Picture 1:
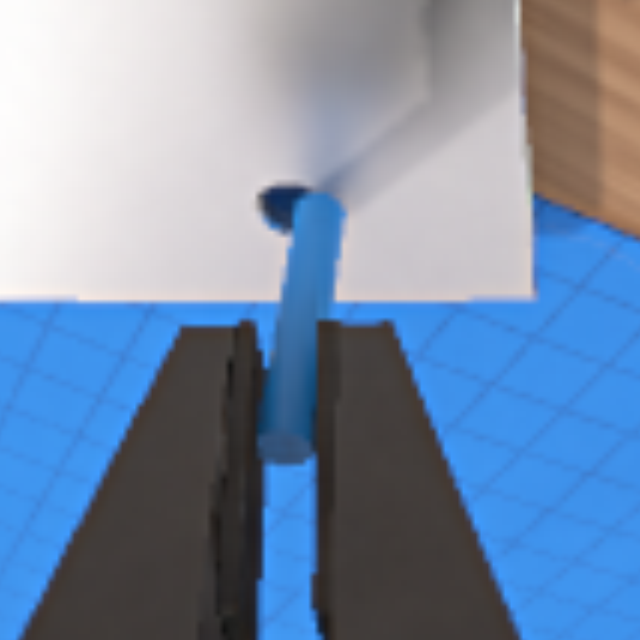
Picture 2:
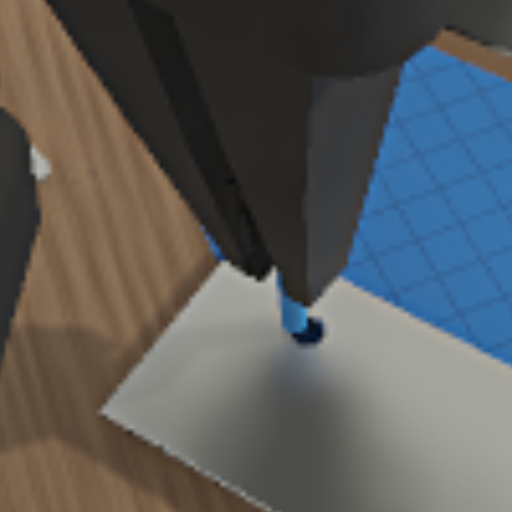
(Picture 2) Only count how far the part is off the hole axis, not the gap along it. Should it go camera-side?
Yes.
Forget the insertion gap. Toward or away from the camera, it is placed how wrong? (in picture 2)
Too far away from the camera
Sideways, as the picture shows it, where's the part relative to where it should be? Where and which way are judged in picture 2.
Too far left
